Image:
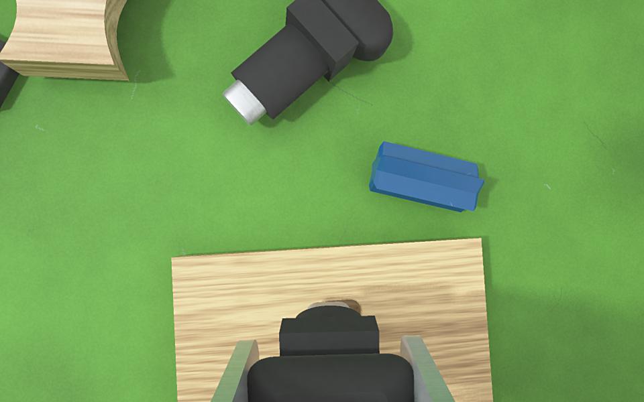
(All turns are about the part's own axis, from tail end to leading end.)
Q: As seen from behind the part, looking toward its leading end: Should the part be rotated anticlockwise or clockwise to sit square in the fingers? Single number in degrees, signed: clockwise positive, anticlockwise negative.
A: 0

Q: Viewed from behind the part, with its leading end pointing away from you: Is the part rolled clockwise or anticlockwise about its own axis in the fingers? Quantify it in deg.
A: 0°
